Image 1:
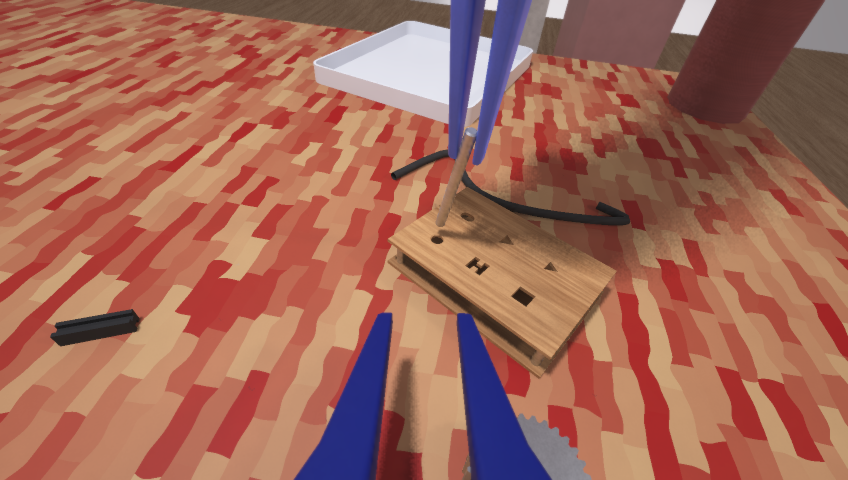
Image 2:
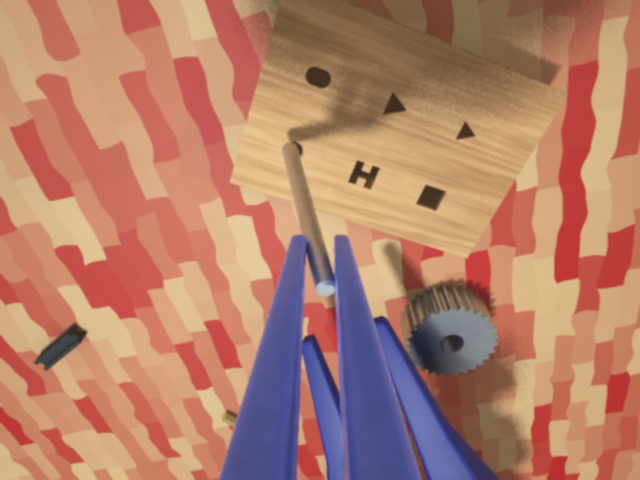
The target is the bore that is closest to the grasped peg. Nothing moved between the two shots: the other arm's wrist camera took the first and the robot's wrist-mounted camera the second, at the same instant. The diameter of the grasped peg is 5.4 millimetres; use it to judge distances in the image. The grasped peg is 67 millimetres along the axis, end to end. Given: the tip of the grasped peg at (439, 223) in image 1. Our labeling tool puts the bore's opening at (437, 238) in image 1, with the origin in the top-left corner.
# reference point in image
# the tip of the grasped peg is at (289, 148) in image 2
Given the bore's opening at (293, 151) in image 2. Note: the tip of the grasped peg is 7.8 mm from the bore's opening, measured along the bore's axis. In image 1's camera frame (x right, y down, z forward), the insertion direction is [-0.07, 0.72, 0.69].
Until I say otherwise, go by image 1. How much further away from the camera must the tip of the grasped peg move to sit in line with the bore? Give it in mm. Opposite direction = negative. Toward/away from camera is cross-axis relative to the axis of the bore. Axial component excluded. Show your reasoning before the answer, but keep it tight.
Image 1: tip at (439, 223), bore at (437, 238)
Image 2: tip at (289, 148), bore at (293, 151)
Let g be the gap along the axis, d the offset away from image 1's camera, and s the offset to the right in image 1
s ≈ 0.3 mm
In image 1 it looks 8.3 mm out along the axis: 0.73 g + 0.69 d = 8.3
In image 2 it looks -0.8 mm out along the axis: 0.34 g - 0.84 d - 0.41 s = -0.8
Solving: g = 7.7 mm, d = 3.9 mm
So: -3.9
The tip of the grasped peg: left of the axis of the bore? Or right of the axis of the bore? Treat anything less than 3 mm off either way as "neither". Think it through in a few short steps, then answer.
Tip at (439, 223), bore at (437, 238)
Gap along the axis ≈ 7.8 mm
Pushed straight in, it lands at (438, 234)
Its miss has a component of 0.6 px right
Scale that way ≈ 1.8 px/mm
Offset = 0.6 / 1.8 = 0.3 mm
So: neither
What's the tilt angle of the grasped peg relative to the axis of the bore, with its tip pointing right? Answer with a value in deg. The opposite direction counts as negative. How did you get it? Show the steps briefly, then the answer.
Tip at (439, 223)
50 mm back along its center line: (461, 160)
If it were straight, that would be at (450, 141)
The difference has a component of 13.4 px right
At about 2.24 px/mm, that's 13.4 / 2.24 = 6.0 mm
Its tail end leans asin(6.0 / 50) = 7° that way, so its tip points left
So: -7
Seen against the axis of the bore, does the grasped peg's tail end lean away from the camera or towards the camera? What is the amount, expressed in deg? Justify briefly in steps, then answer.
If it were straight, the grasped peg would be seen about 49° from end-on
It's seen about 36° from end-on
Its tail end leans 49 - 36 = 13° towards the camera, so its tip points away from the camera
So: 13° towards
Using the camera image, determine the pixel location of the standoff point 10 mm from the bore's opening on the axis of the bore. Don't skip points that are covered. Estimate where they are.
(439, 225)
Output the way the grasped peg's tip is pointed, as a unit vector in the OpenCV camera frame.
[-0.16, 0.52, 0.84]
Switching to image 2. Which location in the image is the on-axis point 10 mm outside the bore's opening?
(291, 161)
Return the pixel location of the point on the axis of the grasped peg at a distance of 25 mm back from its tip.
(300, 189)
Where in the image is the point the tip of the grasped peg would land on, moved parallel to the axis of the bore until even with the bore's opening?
(290, 140)
